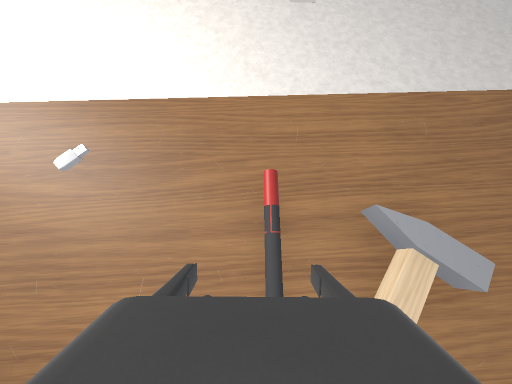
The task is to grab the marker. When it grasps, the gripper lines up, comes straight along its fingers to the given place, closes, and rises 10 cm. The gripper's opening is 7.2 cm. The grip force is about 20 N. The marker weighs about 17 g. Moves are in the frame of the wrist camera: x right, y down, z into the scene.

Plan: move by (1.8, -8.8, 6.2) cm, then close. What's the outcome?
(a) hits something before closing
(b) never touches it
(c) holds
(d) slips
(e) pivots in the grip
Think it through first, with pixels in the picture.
Open fingertips: (236, 152) and (310, 154)
Their height above the table: 4.2 cm
Way in: clear.
Between the pads: nothing. They close 5.6 cm to the side of it.
Answer: b

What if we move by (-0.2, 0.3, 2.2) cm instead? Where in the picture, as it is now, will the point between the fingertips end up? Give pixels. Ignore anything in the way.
(252, 263)

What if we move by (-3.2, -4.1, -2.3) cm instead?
(192, 212)
